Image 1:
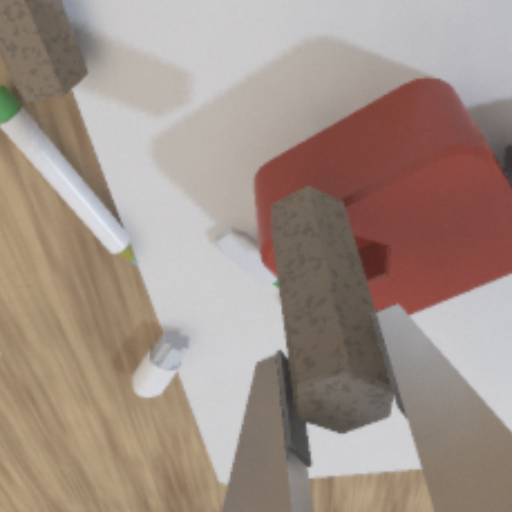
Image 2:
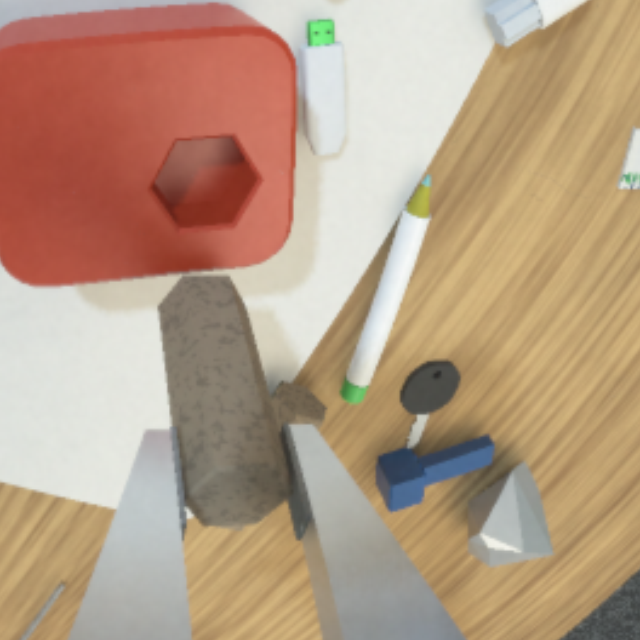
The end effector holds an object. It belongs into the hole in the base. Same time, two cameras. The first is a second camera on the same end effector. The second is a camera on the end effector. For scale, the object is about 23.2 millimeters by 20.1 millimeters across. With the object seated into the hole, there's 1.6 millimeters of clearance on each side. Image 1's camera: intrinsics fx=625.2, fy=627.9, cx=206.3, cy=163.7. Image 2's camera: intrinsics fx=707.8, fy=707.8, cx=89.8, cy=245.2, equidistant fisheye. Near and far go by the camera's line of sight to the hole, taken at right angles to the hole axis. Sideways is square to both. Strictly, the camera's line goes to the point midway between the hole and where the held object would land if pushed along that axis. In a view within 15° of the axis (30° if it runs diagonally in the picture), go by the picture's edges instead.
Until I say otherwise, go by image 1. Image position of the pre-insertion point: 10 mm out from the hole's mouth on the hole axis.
[356, 290]
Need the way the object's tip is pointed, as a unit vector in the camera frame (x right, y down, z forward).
[0.00, -0.56, 0.83]
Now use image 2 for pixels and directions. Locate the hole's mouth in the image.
[206, 185]
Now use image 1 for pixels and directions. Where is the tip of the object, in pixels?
[306, 217]
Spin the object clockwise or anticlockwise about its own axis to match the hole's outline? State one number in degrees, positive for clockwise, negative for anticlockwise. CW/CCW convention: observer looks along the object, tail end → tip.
-5
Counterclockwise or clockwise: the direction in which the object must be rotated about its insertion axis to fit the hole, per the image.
counterclockwise
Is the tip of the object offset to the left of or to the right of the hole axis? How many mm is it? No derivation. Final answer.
left, 10.0 mm
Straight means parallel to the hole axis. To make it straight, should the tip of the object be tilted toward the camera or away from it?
The tip should be tilted 6° toward the camera.
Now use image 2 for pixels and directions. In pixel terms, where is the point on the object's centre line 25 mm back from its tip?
[214, 371]
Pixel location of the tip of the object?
[201, 304]
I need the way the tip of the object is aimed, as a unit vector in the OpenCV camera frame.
[0.00, -0.56, 0.83]
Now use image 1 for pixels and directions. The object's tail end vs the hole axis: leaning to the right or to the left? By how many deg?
right, 1 deg
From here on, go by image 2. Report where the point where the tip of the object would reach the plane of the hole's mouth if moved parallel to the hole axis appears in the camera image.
[198, 295]
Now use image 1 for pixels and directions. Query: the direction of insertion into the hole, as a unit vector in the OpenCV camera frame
[-0.01, -0.65, 0.76]
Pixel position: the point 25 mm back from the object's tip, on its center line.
[319, 278]
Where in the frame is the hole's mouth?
[350, 265]
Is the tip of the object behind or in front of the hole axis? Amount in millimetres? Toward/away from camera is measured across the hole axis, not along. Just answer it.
in front, 30.0 mm
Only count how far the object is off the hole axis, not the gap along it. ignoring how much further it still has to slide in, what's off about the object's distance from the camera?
it's too close
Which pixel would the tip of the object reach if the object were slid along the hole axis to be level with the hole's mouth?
[304, 206]
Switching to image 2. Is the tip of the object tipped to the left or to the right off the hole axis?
right
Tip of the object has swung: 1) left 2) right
2
